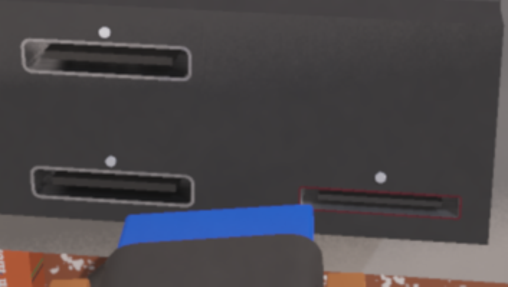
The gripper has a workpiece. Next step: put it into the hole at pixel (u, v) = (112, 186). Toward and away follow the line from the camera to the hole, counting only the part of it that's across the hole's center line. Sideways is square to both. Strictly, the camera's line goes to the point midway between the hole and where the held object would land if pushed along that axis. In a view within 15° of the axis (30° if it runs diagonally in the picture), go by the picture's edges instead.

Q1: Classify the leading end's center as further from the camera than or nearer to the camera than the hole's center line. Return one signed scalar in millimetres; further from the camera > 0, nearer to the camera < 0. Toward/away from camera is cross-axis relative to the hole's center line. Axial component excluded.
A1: -21

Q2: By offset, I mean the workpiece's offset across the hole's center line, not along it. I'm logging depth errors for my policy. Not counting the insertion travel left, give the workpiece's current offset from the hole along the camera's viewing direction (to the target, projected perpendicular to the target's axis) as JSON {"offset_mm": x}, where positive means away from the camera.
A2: {"offset_mm": -21}

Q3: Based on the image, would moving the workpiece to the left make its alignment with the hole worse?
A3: No

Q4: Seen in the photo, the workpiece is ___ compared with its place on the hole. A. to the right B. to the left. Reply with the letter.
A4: A

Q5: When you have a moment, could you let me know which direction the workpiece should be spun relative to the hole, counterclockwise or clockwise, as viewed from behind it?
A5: Clockwise

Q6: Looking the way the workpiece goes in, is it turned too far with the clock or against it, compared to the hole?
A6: Against it

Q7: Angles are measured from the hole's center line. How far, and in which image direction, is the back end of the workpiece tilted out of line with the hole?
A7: 8° to the right

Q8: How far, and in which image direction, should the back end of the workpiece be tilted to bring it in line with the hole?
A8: 8° to the left
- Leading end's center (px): x=220, y=222
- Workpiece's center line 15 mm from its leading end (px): x=212, y=282
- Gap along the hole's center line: 25 mm
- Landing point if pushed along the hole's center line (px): x=247, y=148
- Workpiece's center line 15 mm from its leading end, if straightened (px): x=200, y=278
